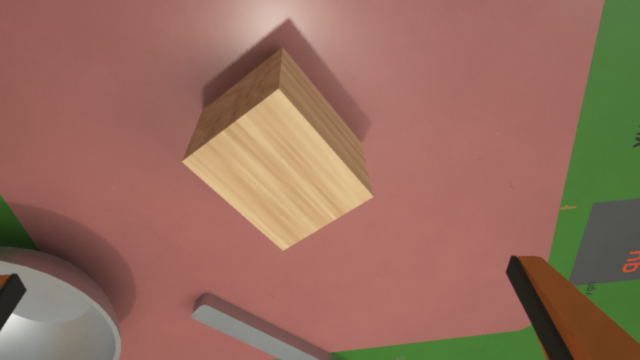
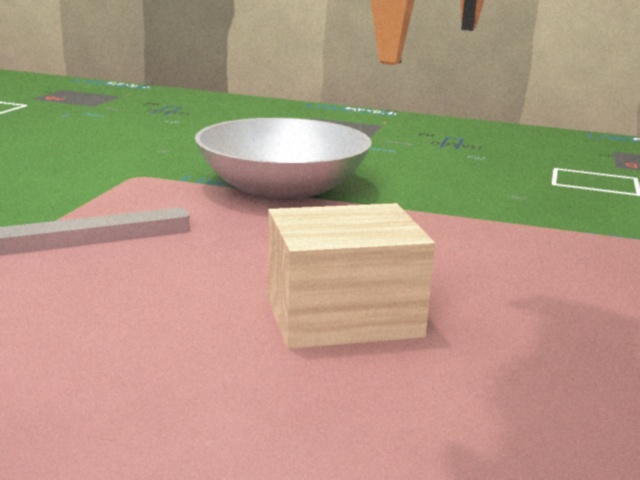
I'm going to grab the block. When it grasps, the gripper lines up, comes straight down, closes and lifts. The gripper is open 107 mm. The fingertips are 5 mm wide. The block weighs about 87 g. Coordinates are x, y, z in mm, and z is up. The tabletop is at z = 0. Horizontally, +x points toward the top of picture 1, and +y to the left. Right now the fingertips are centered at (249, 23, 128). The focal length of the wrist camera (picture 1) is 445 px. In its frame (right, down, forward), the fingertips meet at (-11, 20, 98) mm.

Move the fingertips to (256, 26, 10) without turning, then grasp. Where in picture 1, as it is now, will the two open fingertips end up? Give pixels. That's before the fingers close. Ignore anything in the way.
(151, 61) and (401, 54)

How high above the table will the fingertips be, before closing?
10 mm

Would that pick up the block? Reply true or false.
false

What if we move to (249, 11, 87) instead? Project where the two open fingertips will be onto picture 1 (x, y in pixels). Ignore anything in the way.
(135, 174) and (495, 163)

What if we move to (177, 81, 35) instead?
(57, 239) and (281, 232)

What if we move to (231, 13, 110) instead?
(118, 276) and (504, 262)

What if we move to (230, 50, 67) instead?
(53, 191) and (356, 181)

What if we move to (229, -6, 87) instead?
(205, 226) and (535, 214)
